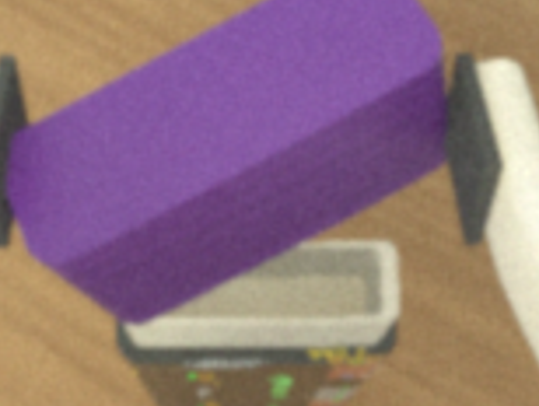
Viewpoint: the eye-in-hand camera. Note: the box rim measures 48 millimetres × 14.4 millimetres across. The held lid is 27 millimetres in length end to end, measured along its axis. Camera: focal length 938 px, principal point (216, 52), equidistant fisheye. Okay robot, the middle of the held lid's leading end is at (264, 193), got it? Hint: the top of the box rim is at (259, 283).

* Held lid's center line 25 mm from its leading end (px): (217, 112)
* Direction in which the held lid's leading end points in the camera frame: [0.26, 0.50, 0.82]
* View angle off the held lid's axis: 25°
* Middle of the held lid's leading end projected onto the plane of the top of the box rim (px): (259, 262)
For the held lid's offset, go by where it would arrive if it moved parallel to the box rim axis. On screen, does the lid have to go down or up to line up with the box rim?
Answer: Down
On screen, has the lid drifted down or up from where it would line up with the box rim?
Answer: Up
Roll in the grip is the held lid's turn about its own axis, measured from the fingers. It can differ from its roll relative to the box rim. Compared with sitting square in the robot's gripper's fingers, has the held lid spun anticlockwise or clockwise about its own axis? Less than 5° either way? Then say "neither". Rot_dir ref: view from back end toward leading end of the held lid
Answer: Anticlockwise
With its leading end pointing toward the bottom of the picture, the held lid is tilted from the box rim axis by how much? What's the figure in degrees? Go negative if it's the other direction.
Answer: 3
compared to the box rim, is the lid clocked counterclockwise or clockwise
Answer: counterclockwise
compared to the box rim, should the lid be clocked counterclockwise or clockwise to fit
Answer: clockwise
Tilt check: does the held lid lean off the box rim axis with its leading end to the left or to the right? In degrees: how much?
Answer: Right, 14°
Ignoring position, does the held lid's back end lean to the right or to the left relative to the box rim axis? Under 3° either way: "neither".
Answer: Left
